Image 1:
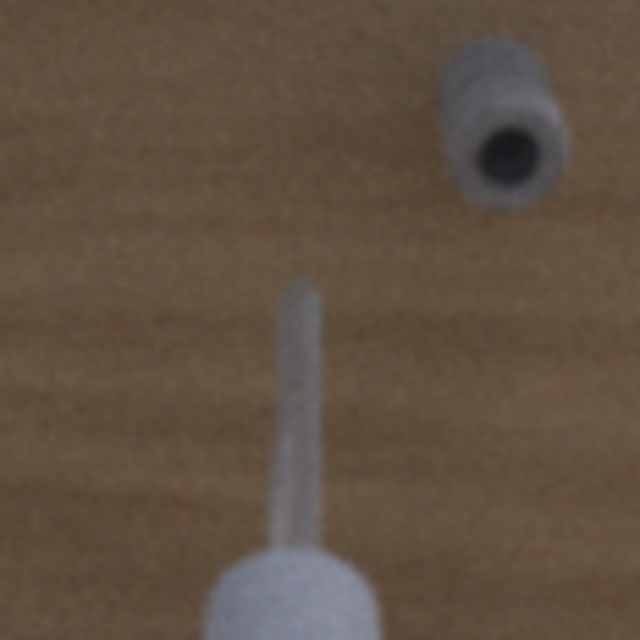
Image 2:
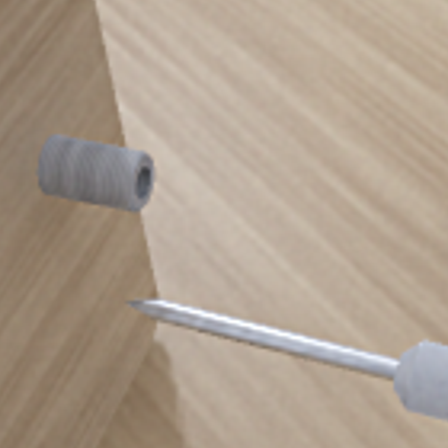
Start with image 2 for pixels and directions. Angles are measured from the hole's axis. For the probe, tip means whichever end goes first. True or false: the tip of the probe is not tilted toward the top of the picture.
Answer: False
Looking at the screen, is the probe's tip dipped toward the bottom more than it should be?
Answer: No
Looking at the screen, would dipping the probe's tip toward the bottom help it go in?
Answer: Yes
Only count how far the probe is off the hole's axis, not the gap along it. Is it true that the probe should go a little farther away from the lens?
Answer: Yes
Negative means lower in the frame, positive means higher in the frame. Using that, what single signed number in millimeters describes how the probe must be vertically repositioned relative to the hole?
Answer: +14.3 mm
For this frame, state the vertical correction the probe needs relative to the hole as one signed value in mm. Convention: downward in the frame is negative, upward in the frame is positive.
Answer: +14.3 mm
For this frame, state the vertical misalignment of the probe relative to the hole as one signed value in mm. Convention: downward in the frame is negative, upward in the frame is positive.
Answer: -14.3 mm
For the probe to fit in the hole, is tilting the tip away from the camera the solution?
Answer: Yes
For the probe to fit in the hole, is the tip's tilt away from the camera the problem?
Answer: No
